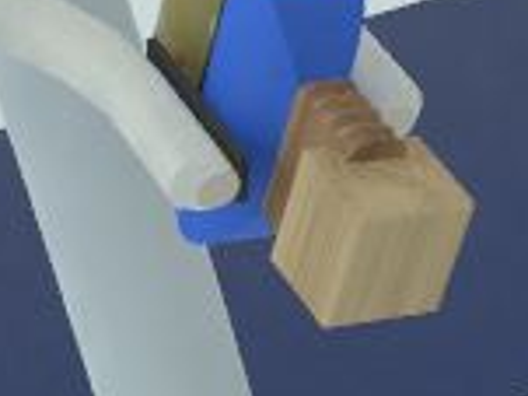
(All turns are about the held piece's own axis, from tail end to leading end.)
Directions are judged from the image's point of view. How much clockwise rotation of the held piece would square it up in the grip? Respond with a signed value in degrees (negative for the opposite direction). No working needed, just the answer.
-16.4

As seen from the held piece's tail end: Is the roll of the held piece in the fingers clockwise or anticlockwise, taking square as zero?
Anticlockwise
